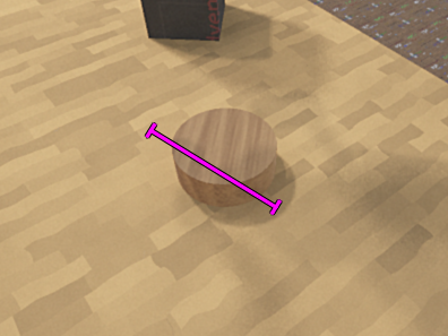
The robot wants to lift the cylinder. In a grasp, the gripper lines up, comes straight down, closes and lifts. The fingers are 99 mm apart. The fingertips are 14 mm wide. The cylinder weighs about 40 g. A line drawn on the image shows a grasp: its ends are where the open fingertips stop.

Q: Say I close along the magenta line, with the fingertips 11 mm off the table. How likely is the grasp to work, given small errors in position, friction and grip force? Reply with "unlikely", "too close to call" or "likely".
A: likely
